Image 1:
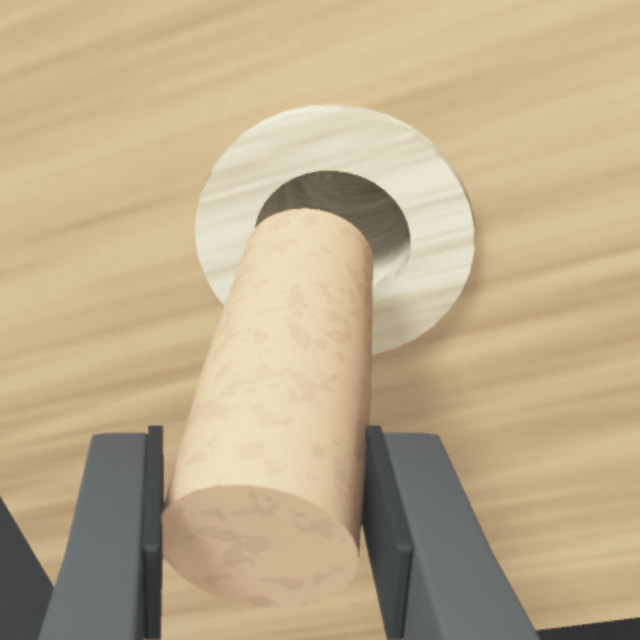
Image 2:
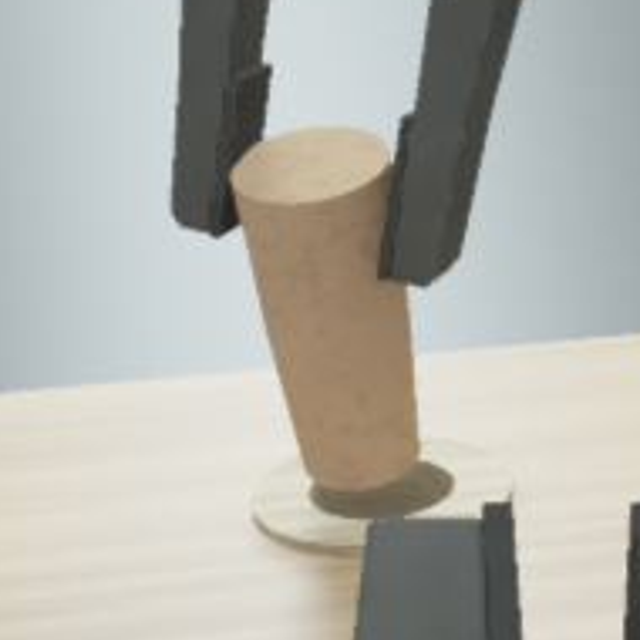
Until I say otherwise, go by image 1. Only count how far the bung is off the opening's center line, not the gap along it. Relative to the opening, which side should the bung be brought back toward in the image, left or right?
Right

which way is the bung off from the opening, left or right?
left

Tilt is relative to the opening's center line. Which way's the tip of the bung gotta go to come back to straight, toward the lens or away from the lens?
Away

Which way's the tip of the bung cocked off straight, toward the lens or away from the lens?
Toward
